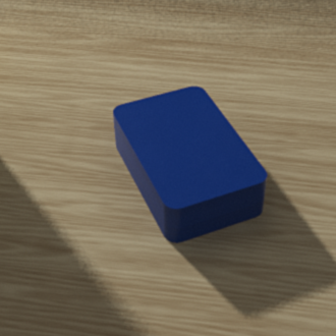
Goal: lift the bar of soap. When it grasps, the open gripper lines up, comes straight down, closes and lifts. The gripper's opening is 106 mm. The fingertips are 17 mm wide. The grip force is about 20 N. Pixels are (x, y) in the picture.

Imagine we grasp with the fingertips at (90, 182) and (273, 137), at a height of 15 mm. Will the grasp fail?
No.
